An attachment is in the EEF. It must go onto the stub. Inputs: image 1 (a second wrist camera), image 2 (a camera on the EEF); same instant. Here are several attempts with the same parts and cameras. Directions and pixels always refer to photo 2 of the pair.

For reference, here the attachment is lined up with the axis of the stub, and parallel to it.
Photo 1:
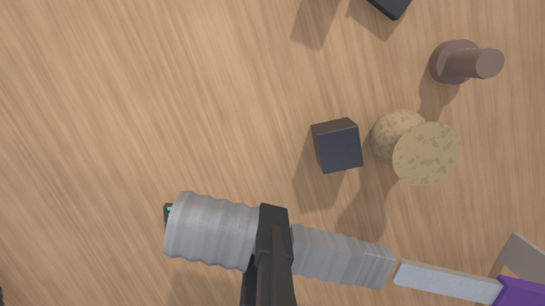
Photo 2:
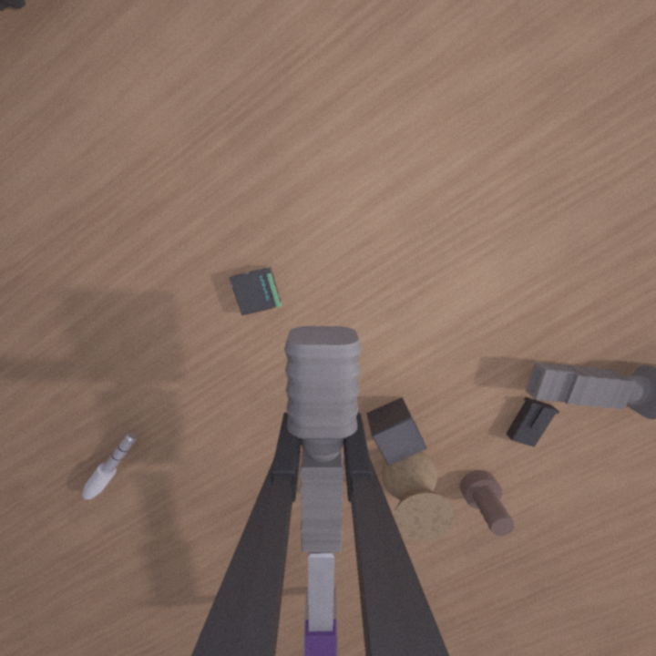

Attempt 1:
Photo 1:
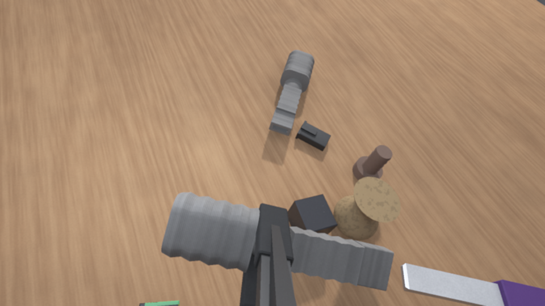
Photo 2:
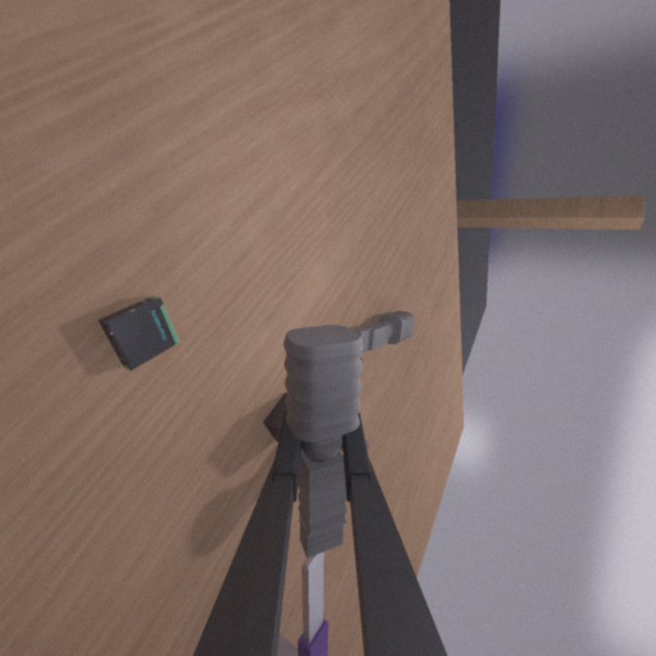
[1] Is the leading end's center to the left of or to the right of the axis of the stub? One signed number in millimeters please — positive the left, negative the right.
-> -4
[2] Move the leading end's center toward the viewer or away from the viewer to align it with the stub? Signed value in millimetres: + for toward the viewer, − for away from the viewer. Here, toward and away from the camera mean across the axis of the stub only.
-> -3
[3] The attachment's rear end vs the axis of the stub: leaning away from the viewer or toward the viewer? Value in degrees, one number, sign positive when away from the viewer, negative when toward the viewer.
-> 0
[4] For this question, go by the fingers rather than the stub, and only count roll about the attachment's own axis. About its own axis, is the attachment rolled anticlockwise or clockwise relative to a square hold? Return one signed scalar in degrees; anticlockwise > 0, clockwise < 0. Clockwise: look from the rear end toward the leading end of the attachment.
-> +22
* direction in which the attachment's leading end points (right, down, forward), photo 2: [-0.01, 0.95, 0.32]

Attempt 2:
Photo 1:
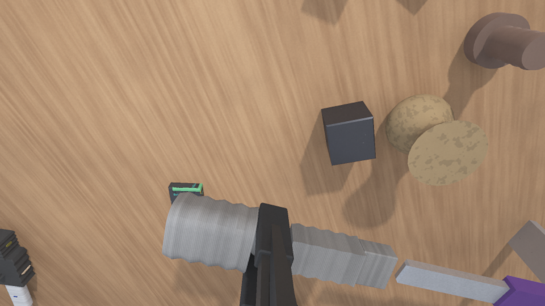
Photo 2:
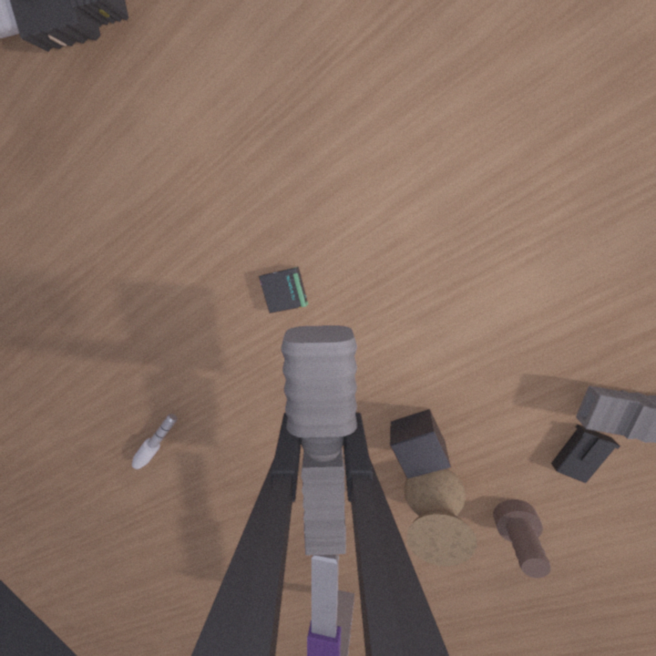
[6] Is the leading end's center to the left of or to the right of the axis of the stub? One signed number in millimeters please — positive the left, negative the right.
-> 0
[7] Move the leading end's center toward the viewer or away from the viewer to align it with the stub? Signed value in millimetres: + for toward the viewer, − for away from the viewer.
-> 0
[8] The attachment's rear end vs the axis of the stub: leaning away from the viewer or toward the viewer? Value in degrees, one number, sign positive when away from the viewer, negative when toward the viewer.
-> +1
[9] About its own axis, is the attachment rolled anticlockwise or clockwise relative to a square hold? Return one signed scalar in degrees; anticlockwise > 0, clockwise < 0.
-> 0
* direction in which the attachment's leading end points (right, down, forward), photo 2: [0.02, 0.96, 0.30]

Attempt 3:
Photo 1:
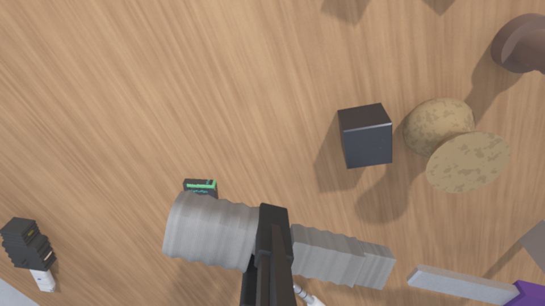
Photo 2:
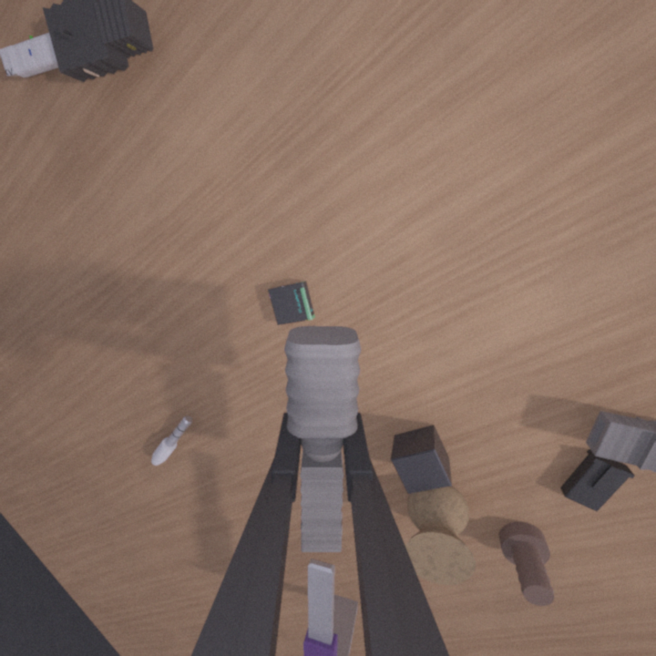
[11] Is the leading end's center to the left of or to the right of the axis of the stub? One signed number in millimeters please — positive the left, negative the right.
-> 0
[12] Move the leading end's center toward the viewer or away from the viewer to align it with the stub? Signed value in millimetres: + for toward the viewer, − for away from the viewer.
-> 0
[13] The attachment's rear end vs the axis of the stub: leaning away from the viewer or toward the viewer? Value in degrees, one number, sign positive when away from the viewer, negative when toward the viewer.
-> 0
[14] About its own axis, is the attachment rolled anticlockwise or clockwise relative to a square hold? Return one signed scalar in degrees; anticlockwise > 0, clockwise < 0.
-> 0
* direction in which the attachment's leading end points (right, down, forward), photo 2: [-0.01, 0.95, 0.32]

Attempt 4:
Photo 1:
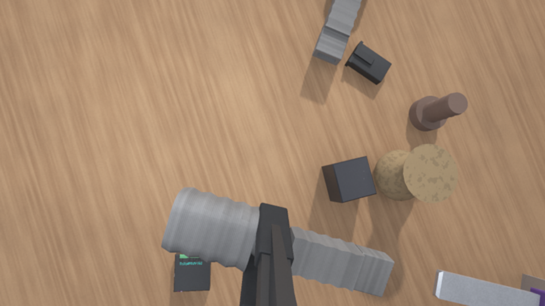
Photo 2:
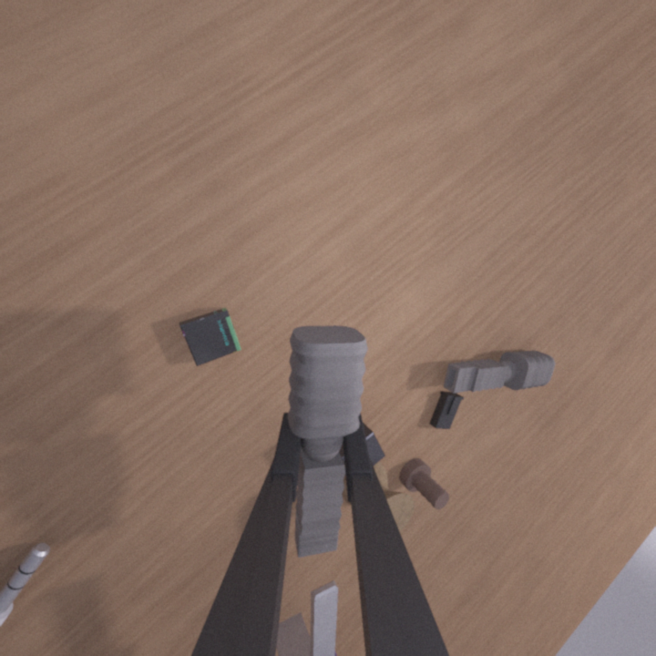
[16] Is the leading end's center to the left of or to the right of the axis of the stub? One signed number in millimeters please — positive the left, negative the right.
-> +5
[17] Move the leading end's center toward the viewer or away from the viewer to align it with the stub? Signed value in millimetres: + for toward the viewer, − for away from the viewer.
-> +3
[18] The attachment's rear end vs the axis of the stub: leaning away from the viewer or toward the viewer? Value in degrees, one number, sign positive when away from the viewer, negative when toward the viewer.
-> +1
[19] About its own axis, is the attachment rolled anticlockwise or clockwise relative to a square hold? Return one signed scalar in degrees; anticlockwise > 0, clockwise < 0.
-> +13
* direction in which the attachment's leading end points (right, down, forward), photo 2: [-0.06, 0.95, 0.30]
